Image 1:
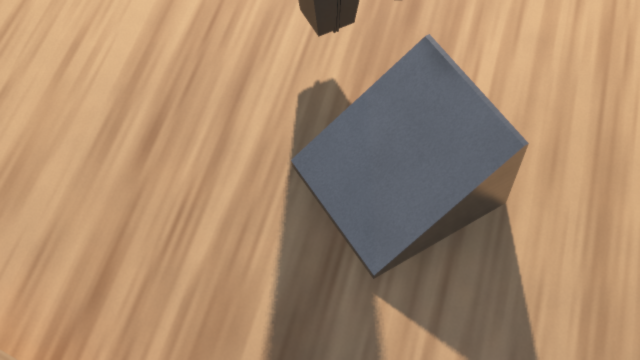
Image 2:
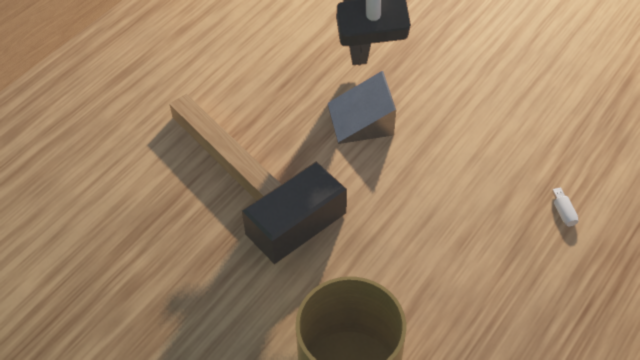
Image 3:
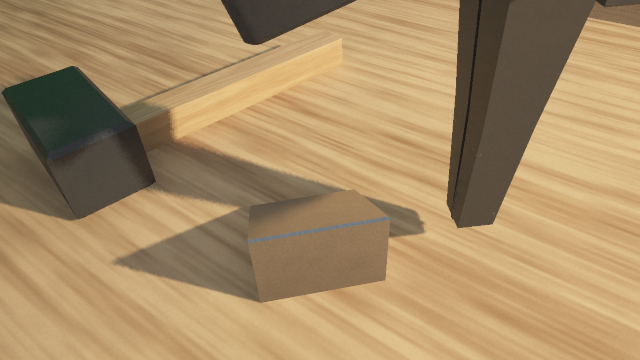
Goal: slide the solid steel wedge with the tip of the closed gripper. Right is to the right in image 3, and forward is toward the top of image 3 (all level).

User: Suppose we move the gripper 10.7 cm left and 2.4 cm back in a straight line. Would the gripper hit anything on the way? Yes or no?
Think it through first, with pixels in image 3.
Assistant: Path of the gripper's tip: (468, 216) to (236, 262)
Height above the table: 1.5 cm to 1.5 cm
After 3.6 cm, a finger hits the solid steel wedge at (385, 214).
Answer: Yes
